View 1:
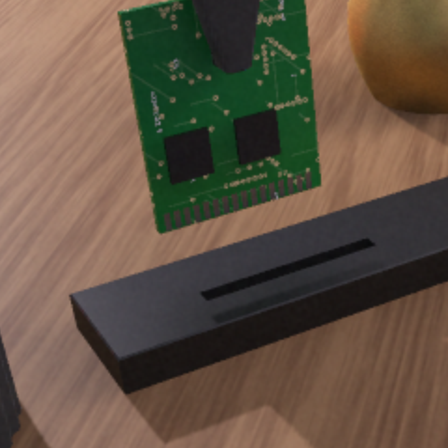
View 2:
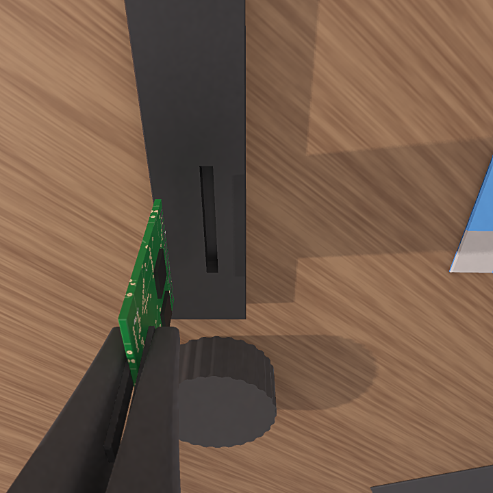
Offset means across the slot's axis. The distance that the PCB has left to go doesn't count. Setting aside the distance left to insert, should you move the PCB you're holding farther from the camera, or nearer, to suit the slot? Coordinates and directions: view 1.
Nearer
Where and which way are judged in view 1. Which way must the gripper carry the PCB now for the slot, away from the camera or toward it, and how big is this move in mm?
Toward the camera, 10 mm.
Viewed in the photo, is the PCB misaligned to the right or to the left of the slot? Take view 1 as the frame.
Left
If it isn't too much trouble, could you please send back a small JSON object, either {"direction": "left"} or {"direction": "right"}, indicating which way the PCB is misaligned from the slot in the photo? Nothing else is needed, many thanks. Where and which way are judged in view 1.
{"direction": "left"}
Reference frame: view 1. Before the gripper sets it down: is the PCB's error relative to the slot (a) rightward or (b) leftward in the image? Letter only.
b
